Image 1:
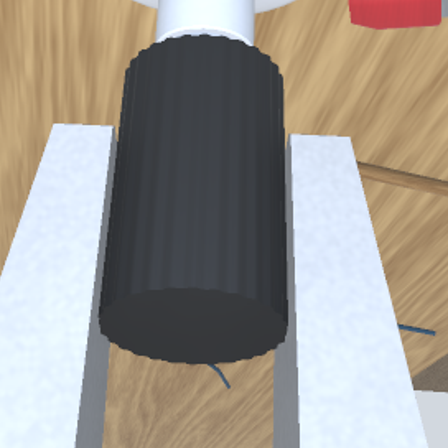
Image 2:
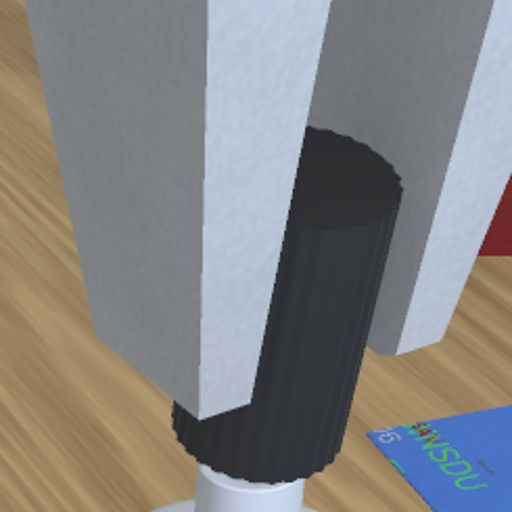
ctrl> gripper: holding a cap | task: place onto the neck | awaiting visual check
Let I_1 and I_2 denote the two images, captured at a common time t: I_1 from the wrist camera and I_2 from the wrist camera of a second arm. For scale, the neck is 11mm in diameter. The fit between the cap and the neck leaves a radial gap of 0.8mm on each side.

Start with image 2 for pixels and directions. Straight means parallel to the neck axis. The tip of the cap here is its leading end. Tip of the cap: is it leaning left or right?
Left.
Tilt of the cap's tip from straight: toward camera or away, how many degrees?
Away, 6.4°
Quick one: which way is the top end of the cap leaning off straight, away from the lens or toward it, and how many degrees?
Toward the lens, 6.4°
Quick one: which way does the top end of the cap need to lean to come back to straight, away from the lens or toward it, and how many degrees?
Away from the lens, 6.4°
